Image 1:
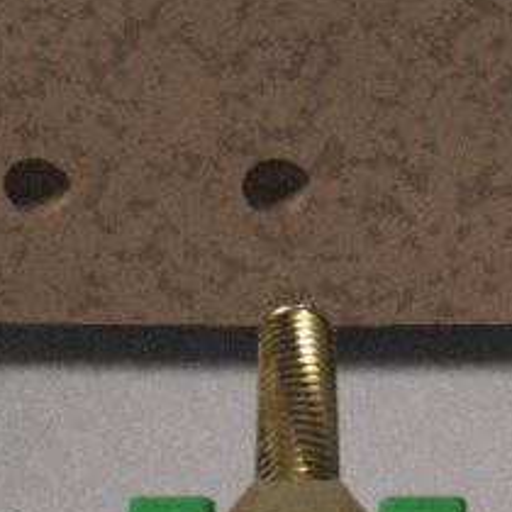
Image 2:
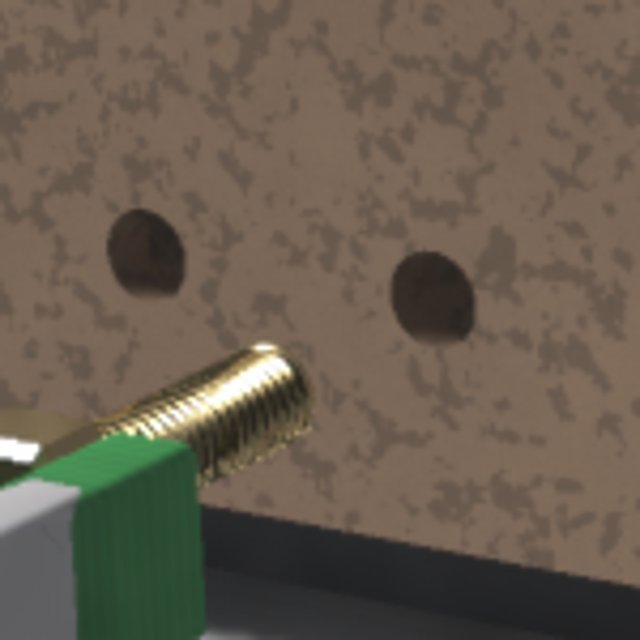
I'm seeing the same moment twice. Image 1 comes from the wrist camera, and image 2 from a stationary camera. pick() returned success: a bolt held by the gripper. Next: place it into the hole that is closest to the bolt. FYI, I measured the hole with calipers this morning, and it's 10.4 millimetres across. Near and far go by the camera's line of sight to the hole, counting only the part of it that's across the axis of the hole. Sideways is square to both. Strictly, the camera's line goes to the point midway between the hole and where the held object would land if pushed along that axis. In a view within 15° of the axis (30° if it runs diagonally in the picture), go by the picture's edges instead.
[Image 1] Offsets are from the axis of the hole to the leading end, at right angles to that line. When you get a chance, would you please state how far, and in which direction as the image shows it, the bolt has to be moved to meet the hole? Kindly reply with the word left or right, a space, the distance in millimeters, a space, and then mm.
left 3 mm
